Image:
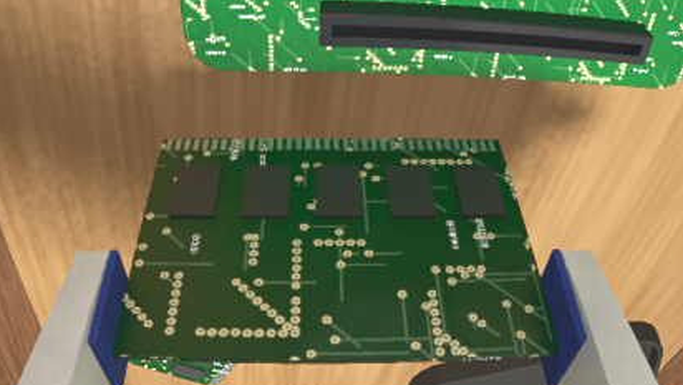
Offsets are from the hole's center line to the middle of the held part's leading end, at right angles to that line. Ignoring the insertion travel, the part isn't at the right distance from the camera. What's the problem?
It's too far from the camera.
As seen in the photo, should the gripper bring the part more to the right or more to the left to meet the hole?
It should bring it more to the right.
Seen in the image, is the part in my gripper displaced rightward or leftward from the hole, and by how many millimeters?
Leftward, 40.8 mm
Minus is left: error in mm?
-40.8 mm
